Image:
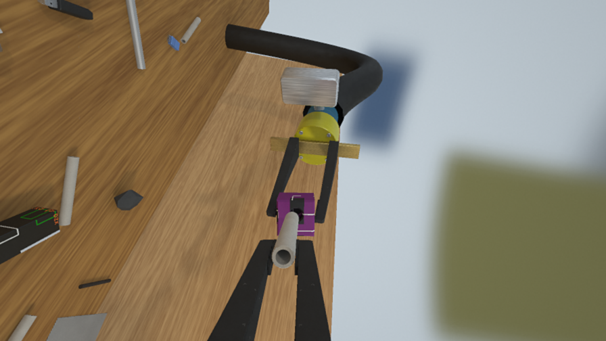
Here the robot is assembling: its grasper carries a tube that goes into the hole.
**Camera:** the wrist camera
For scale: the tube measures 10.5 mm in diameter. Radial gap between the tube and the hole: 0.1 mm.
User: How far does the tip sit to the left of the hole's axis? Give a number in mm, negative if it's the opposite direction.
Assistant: +2.9
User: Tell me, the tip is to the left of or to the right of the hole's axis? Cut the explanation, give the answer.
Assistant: left
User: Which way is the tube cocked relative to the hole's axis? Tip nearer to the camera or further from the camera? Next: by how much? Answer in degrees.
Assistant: further, 8 deg
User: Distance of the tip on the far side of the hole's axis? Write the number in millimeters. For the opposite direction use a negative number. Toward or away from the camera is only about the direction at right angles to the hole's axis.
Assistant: -1.4
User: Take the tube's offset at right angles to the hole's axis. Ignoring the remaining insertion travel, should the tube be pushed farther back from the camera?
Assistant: Yes.
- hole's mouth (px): [295, 214]
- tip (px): [291, 218]
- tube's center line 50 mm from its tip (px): [287, 237]
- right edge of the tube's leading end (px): [298, 219]
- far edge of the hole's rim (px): [295, 220]
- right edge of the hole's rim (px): [302, 215]
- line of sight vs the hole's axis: 19 deg
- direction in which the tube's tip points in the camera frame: [0.00, -0.02, 1.00]
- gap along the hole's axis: 13.8 mm
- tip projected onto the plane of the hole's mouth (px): [292, 212]
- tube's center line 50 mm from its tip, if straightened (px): [287, 249]
